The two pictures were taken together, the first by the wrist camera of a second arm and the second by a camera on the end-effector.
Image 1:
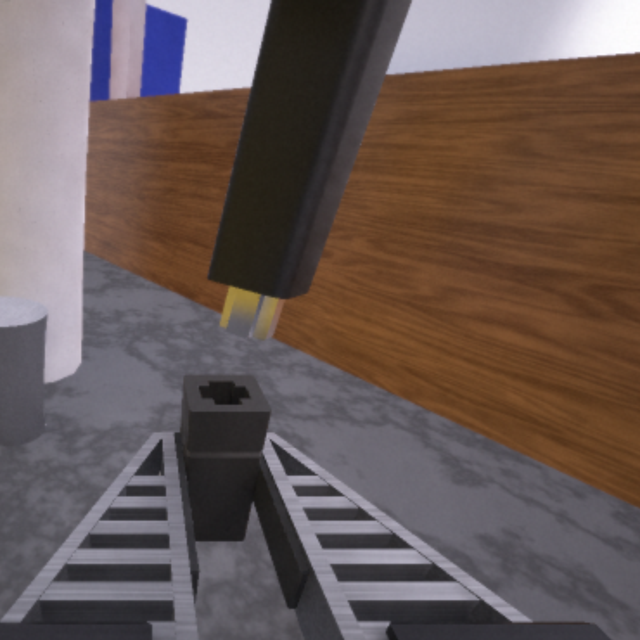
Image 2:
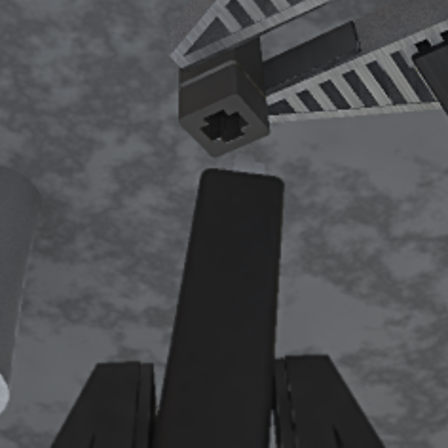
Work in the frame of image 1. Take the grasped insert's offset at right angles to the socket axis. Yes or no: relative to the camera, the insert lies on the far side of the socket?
No
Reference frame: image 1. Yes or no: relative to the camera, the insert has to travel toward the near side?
No
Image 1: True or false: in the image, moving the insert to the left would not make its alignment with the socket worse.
True
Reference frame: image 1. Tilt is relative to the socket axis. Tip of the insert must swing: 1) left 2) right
2
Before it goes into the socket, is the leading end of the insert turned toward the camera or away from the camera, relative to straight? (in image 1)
toward
